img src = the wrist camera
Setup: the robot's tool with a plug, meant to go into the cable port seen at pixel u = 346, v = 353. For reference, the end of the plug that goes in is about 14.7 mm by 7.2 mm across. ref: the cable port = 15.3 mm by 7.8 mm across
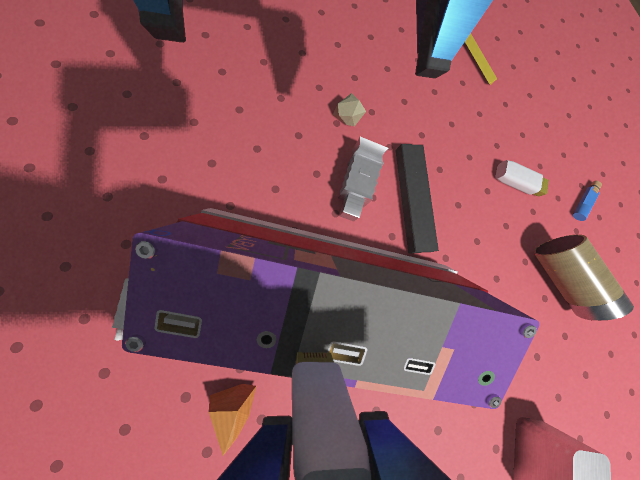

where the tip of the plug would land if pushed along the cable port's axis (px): (313, 357)
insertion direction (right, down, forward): [-0.08, -0.22, 0.97]
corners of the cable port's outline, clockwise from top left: (332, 343), (365, 349), (360, 364), (327, 358)
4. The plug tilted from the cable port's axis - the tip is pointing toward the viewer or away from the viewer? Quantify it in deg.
away, 4°
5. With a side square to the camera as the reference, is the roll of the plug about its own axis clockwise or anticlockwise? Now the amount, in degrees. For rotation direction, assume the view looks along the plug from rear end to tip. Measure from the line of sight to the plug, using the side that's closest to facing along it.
clockwise, 15°
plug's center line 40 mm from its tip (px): (331, 461)
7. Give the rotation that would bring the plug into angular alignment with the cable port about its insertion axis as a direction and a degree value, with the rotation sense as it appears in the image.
clockwise 8 deg
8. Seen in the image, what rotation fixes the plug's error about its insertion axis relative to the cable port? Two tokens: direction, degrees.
clockwise 8
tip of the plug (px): (313, 360)
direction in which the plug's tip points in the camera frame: [-0.14, -0.13, 0.98]
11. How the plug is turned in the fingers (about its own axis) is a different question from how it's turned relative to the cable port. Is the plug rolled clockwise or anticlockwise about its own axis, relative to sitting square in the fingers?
clockwise
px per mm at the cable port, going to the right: 2.3
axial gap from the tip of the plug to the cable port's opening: 0.002 m
